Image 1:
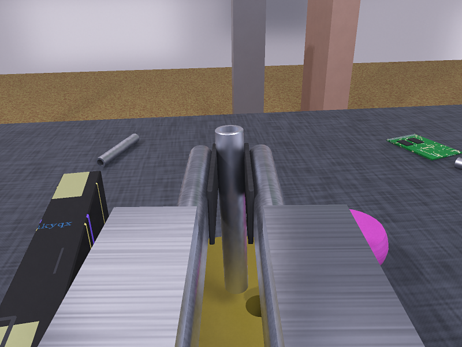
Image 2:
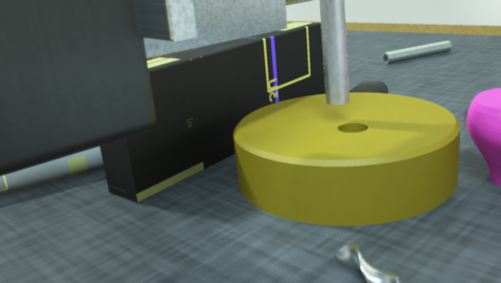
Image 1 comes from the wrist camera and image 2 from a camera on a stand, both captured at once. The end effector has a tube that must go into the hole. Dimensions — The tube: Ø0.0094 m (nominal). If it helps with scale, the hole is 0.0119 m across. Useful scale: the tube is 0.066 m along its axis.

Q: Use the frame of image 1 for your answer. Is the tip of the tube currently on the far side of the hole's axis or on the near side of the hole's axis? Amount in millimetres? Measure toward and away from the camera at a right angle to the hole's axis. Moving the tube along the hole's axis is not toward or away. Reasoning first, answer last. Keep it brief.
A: Image 1: leading end at [236, 285], hole at [260, 305]
Image 2: leading end at [337, 101], hole at [352, 127]
Let g be the gap along the axis, d the offset away from image 1's camera, and s the offset to the right in image 1
s ≈ -9.6 mm
In image 1 it looks 7.2 mm out along the axis: 0.71 g + 0.7 d + 0.03 s = 7.2
In image 2 it looks 10.7 mm out along the axis: 0.95 g + 0.23 d - 0.22 s = 10.7
Solving: g = 8.5 mm, d = 2.0 mm
=> 2.0 mm to the far side
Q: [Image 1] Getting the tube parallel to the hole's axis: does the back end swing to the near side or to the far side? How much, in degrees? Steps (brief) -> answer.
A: Leading end at [236, 285]
50 mm back along its center line: [231, 173]
If it were straight, that would be at [235, 173]
The difference has a component of 0.1 px to the near side
At about 1.25 px/mm, that's 0.1 / 1.25 = 0.1 mm
Its back end leans asin(0.1 / 50) = 0° that way
=> 0 degrees
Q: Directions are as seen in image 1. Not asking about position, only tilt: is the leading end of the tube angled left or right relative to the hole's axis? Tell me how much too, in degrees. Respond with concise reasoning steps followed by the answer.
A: Leading end at [236, 285]
50 mm back along its center line: [231, 173]
If it were straight, that would be at [235, 173]
The difference has a component of 4.2 px left
At about 2.89 px/mm, that's 4.2 / 2.89 = 1.5 mm
Its back end leans asin(1.5 / 50) = 2° that way, so its leading end points right
=> 2 degrees right
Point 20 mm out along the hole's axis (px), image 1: [261, 266]
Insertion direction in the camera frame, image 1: [0.01, 0.90, 0.43]
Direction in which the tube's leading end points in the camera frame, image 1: [0.04, 0.90, 0.43]
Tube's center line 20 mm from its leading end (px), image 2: [334, 52]
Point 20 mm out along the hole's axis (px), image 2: [351, 78]
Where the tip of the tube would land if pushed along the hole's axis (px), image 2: [338, 121]
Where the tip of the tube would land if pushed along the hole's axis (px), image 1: [236, 301]
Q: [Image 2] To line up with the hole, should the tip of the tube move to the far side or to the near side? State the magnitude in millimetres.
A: 8.1 mm to the near side
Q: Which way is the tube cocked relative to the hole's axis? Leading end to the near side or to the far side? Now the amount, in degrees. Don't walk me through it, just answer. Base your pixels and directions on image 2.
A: 1 degree to the near side
